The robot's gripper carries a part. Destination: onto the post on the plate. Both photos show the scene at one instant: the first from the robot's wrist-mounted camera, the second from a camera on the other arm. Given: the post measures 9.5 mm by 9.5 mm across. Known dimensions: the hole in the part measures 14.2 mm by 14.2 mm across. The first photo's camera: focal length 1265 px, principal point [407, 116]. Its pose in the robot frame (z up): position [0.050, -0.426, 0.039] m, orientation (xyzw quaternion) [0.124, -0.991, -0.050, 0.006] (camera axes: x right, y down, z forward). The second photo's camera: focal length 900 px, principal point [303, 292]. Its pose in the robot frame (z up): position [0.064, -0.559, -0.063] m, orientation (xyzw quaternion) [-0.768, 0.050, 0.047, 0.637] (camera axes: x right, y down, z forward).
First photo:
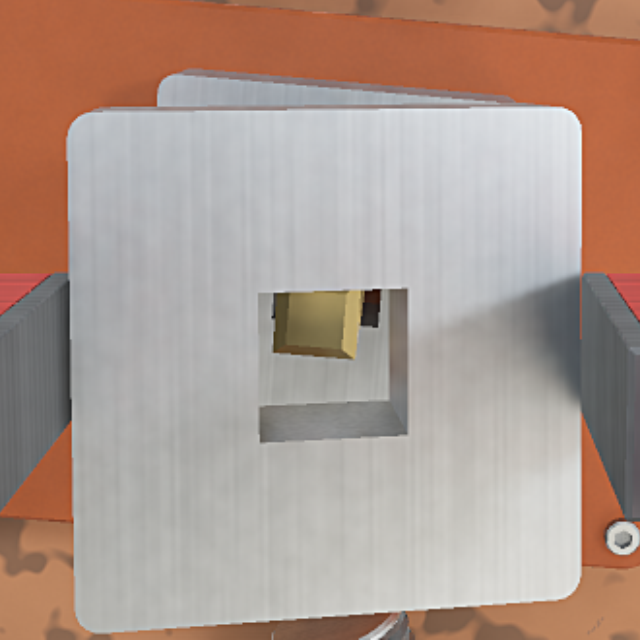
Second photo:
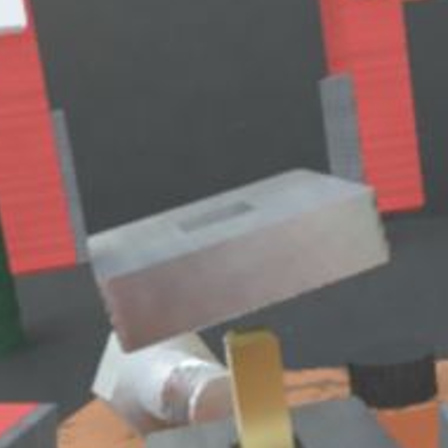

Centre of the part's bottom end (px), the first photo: [321, 336]
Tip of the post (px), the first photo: [315, 319]
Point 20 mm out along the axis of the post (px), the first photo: [301, 372]
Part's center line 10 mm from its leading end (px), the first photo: [331, 358]
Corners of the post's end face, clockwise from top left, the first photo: [289, 289], [346, 294], [341, 349], [285, 344]
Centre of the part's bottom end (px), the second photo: [235, 280]
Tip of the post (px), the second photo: [248, 330]
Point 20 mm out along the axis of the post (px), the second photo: [233, 228]
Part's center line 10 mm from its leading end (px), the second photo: [219, 230]
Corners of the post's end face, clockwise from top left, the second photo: [231, 329], [262, 324], [267, 330], [234, 336]
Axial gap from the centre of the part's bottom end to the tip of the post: 10.3 mm
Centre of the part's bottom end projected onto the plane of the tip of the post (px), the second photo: [243, 332]
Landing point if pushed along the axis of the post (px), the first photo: [327, 311]
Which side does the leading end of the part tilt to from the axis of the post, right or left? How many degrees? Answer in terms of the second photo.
Right, 8°
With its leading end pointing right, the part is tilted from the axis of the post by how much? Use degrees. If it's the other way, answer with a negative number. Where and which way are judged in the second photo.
8
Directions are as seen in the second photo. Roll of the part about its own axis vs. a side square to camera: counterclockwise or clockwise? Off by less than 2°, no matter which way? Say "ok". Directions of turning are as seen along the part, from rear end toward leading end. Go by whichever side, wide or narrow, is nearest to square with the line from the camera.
Counterclockwise
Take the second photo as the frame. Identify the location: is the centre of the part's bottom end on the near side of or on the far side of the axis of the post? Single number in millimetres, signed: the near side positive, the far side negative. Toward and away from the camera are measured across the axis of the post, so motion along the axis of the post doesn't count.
1.2
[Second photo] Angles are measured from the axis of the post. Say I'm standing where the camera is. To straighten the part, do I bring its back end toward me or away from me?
Away
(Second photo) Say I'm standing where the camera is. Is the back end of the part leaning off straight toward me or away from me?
Toward
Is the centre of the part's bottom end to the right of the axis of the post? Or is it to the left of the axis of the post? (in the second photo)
Left
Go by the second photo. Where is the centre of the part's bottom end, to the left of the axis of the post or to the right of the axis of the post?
Left
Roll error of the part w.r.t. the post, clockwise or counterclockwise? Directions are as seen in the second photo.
Counterclockwise
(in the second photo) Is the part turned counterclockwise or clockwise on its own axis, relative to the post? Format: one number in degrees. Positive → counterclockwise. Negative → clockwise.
5
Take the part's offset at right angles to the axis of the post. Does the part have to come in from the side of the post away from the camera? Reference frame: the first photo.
No
